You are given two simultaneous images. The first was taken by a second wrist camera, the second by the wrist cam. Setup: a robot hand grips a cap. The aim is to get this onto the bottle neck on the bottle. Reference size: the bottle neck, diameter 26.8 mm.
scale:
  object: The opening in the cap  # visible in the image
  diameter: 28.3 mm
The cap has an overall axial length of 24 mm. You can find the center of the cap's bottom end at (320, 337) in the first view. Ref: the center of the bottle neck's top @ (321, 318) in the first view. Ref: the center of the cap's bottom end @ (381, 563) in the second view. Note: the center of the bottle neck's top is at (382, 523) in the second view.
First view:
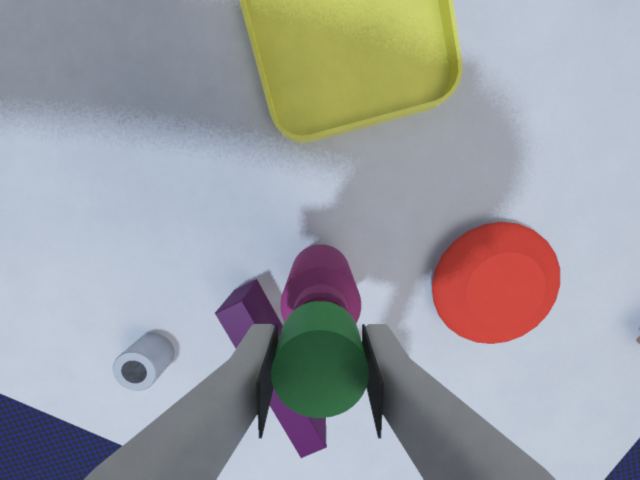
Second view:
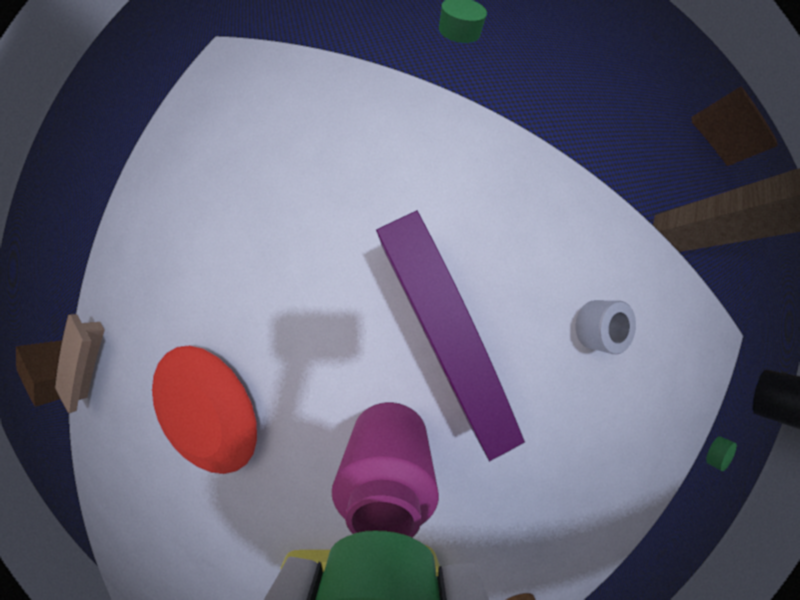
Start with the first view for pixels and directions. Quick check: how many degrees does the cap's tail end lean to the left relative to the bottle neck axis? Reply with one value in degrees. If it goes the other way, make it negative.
0
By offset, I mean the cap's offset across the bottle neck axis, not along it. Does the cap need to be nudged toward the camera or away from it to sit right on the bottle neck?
Away from it
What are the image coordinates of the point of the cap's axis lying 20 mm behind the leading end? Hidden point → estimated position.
(320, 368)
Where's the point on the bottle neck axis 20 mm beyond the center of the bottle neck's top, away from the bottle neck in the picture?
(321, 341)
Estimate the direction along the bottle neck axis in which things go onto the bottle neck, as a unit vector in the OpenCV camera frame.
[0.00, -0.18, 0.98]
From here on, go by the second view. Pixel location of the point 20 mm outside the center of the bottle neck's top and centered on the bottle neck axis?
(379, 564)
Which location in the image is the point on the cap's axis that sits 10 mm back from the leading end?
(379, 587)
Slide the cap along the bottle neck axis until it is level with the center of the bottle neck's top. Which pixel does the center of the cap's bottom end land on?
(384, 525)
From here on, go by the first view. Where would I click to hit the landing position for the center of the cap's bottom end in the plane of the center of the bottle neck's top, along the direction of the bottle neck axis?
(320, 317)
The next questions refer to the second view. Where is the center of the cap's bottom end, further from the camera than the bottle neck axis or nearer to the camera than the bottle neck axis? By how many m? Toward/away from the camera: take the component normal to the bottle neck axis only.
Further, 0.0007 m
